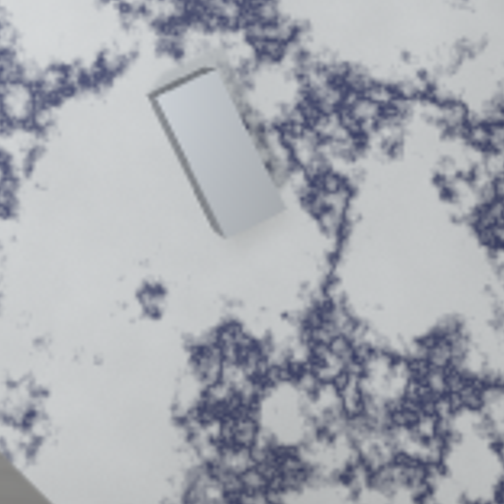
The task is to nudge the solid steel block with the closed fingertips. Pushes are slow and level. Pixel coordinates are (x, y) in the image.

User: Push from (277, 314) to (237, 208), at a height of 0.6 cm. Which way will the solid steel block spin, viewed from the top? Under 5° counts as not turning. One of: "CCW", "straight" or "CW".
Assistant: straight

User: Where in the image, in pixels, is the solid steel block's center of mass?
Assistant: (214, 150)
